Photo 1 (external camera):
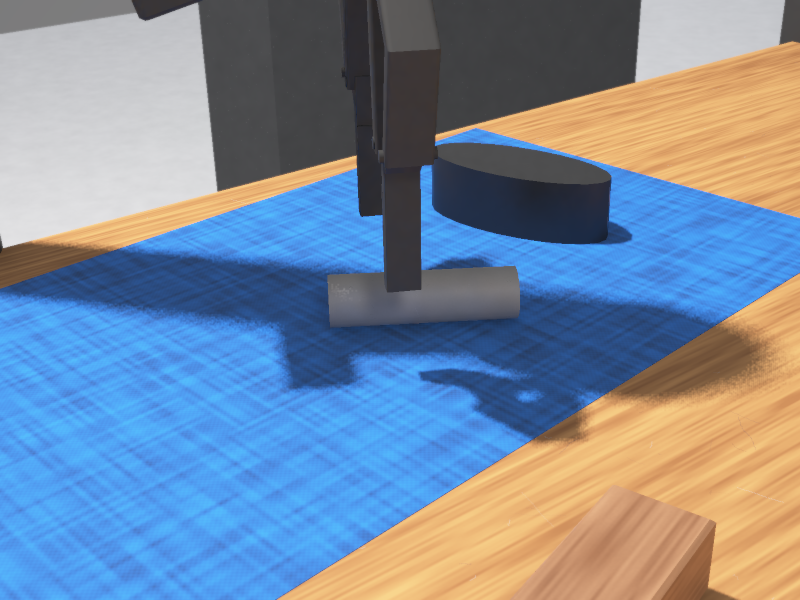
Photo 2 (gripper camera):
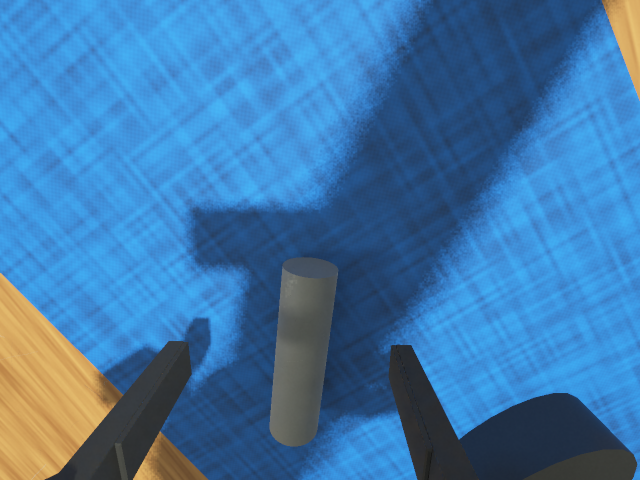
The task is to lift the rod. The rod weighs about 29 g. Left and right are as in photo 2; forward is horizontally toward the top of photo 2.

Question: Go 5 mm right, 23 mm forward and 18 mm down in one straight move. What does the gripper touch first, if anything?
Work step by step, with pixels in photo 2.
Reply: Path of the gripper's tip: [289, 359] to [306, 279]
Height above the table: 37 mm to 19 mm
Nothing is in the way.
Answer: Nothing
